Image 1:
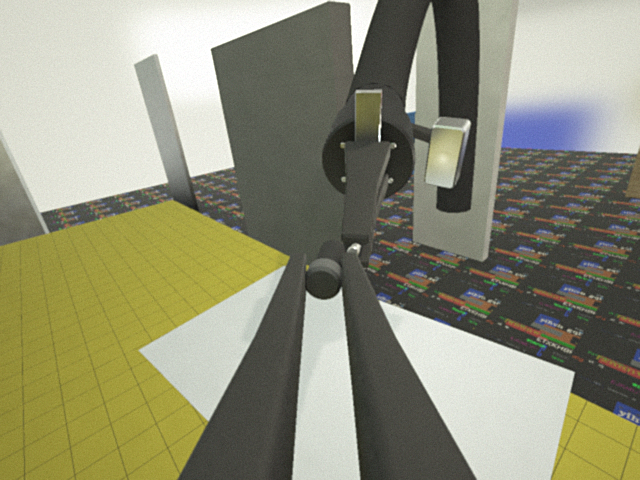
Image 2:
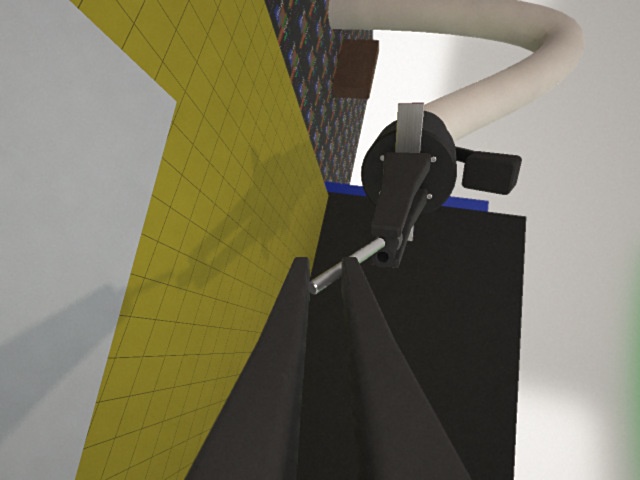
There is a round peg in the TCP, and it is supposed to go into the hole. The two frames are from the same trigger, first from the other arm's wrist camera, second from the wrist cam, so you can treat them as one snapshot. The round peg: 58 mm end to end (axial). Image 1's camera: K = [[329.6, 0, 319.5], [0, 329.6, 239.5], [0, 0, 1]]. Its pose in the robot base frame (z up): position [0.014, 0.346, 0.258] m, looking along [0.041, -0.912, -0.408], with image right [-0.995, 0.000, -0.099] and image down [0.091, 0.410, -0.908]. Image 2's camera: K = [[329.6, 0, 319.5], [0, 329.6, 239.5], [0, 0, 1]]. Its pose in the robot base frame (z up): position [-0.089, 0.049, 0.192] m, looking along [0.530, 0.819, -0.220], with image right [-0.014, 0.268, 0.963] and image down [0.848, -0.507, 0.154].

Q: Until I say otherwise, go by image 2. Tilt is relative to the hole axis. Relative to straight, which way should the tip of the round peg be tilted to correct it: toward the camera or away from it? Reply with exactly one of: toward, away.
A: away
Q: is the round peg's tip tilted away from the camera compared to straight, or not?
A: no
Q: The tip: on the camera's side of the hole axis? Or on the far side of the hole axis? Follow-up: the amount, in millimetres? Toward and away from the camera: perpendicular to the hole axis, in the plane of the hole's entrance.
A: camera's side, 9 mm
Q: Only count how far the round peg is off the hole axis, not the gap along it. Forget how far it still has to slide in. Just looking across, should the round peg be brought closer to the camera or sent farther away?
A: farther away
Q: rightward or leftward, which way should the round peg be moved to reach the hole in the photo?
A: rightward
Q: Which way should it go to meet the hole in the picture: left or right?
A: Right
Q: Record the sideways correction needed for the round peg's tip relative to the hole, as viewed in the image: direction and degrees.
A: Left, 18°
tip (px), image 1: (352, 252)
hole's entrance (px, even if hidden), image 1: (332, 251)
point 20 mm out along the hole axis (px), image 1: (337, 237)
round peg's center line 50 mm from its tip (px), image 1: (356, 247)
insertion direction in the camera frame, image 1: [-0.17, 0.36, -0.92]
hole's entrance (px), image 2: (382, 257)
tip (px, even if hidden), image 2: (380, 242)
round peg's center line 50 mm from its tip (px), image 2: (323, 280)
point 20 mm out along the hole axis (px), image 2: (376, 273)
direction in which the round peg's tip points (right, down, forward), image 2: [0.62, -0.32, 0.72]
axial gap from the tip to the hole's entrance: 3 mm
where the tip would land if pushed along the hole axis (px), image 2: (381, 240)
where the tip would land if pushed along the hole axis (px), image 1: (352, 254)
